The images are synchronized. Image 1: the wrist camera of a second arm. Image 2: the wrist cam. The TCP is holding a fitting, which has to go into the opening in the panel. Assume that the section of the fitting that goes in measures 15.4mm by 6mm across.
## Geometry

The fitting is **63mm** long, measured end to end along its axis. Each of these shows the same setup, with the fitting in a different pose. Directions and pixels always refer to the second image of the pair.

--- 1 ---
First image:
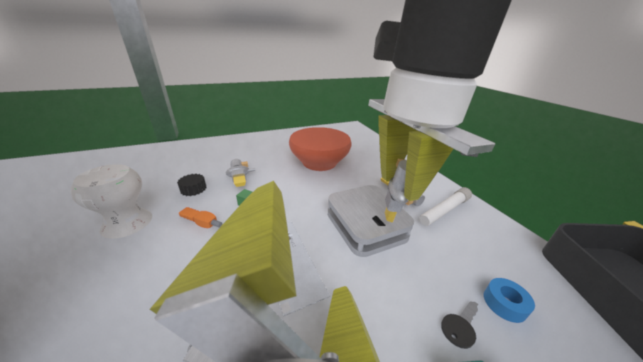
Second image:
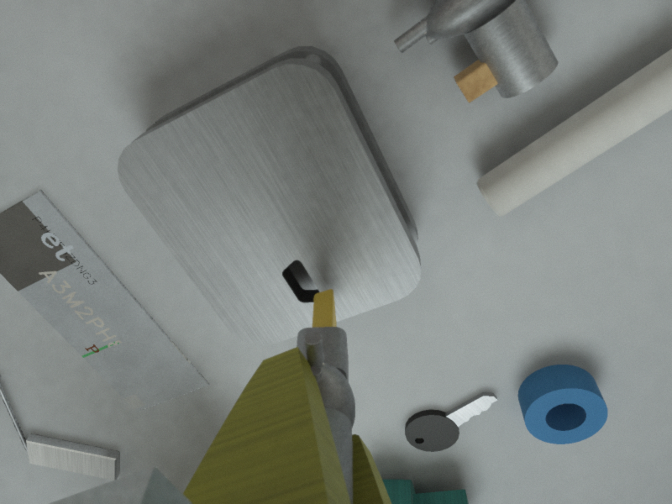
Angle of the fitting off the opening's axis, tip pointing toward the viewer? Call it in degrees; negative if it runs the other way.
7.0
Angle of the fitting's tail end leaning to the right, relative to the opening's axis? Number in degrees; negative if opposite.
5.1
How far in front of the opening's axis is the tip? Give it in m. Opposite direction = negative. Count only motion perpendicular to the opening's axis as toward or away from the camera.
-0.0005

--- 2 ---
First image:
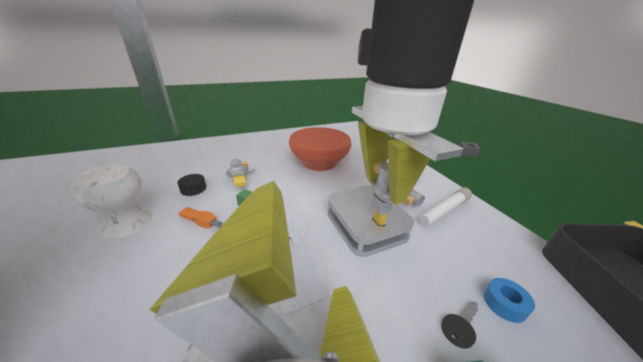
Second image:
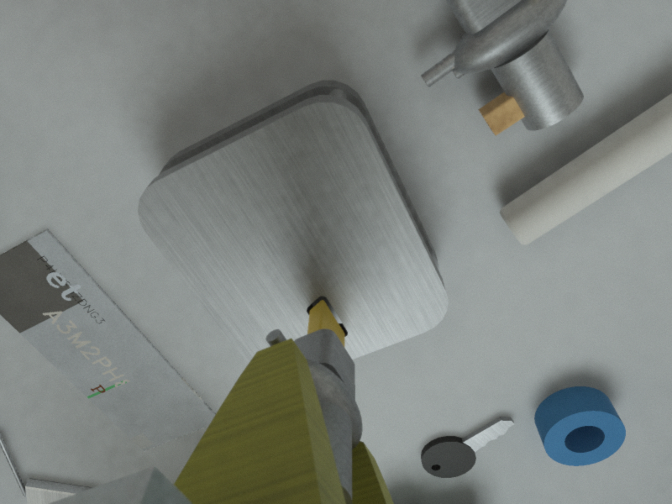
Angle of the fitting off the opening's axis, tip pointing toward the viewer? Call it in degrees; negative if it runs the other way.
0.0
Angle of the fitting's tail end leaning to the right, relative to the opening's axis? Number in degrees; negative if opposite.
0.0
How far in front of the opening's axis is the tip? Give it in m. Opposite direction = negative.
0.0000
